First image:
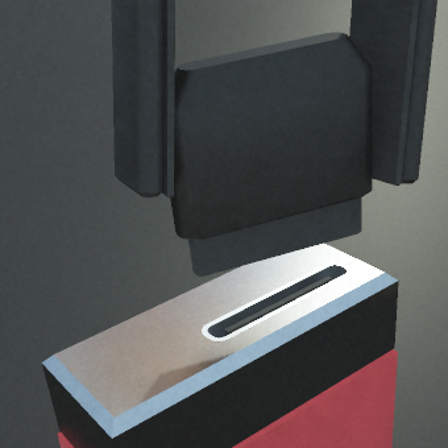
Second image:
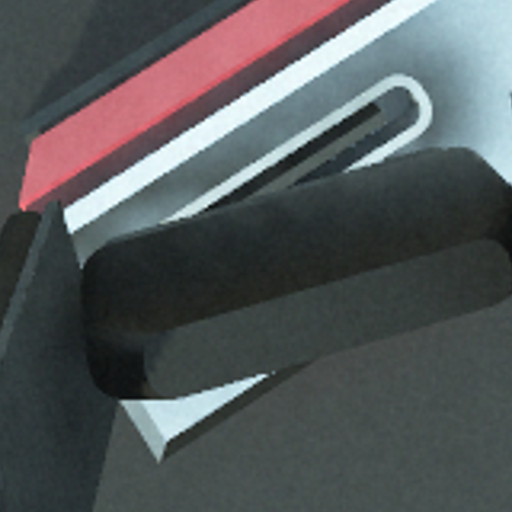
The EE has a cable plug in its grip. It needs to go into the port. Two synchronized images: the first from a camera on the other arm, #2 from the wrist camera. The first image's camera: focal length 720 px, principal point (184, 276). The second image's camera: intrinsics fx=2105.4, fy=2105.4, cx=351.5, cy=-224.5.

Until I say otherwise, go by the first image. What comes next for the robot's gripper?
Roll the cable plug 17 degrees counterclockwise, as seen from its tail end. Then guide it straight in.
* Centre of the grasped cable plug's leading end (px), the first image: (278, 250)
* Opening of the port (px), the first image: (280, 299)
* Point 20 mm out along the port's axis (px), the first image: (276, 209)
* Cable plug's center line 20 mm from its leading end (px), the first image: (271, 151)
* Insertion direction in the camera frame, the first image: [0.10, 0.85, 0.52]
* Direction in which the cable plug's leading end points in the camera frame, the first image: [0.13, 0.86, 0.49]
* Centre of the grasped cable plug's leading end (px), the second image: (279, 212)
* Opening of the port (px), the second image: (271, 191)
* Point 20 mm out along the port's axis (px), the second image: (288, 230)
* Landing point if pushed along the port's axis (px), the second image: (269, 190)
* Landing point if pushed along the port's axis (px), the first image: (280, 299)
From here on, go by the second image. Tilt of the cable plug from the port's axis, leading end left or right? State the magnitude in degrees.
1 degree left
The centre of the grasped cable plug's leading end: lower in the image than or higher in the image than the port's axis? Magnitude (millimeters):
0.0 mm
